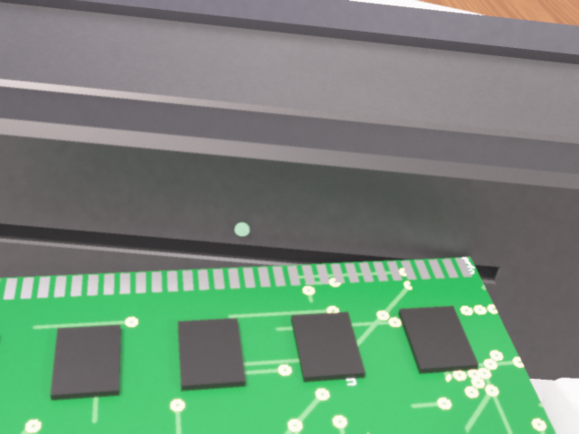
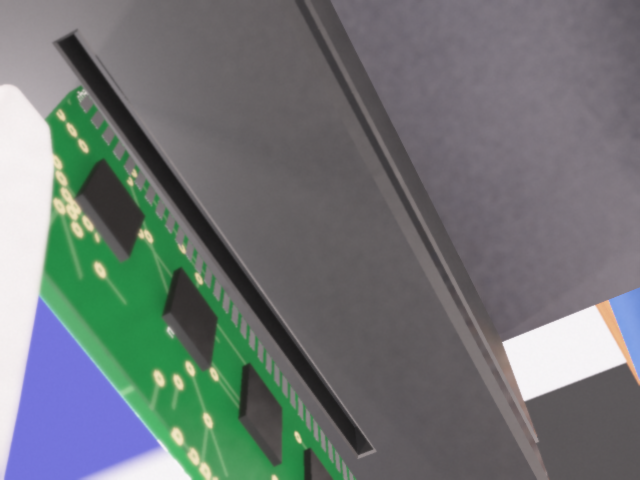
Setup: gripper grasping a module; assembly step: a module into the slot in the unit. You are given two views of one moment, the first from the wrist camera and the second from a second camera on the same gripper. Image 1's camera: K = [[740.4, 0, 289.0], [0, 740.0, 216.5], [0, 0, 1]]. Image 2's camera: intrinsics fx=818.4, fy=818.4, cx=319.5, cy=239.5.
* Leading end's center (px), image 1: (208, 272)
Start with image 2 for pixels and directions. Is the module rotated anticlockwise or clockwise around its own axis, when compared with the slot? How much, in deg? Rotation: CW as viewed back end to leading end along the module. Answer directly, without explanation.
Anticlockwise, 2 degrees
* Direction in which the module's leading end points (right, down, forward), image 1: [-0.15, -0.65, 0.75]
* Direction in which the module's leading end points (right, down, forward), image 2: [-0.04, -0.43, 0.90]
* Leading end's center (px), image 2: (251, 339)
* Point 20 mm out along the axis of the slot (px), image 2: (242, 399)
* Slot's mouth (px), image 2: (244, 285)
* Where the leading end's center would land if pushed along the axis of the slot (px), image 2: (252, 309)
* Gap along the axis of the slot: 6 mm
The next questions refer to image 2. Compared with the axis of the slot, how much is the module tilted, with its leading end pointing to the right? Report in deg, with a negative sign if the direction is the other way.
2
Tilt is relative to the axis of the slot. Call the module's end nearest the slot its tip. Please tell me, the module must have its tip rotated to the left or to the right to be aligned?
To the left.
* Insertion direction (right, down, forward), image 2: [-0.06, -0.57, 0.82]
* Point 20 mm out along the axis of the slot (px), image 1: (231, 359)
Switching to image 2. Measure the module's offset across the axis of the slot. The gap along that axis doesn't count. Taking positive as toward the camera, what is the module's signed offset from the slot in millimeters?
-4 mm
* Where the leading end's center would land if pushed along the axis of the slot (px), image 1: (212, 244)
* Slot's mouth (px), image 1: (239, 253)
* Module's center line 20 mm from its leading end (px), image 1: (221, 395)
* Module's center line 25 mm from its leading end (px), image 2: (243, 476)
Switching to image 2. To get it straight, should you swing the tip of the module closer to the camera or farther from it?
closer
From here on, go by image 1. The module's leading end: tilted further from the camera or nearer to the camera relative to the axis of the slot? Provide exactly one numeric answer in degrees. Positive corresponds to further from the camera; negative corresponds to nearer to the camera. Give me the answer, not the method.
-3
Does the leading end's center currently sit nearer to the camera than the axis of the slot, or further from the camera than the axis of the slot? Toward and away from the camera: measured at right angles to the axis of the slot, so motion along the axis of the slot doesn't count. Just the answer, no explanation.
Nearer
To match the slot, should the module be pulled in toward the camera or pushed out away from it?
Pushed out
